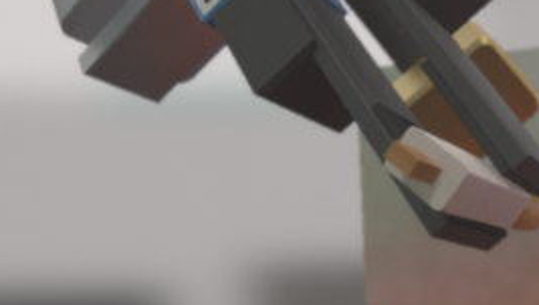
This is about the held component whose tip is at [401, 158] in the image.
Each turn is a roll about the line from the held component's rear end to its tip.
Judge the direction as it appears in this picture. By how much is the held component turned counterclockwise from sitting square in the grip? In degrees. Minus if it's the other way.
15
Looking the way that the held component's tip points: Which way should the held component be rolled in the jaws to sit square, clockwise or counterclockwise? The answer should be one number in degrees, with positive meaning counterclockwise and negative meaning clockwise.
15
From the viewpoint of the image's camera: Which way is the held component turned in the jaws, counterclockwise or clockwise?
counterclockwise
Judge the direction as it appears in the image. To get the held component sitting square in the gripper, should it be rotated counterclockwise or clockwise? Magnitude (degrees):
15° clockwise
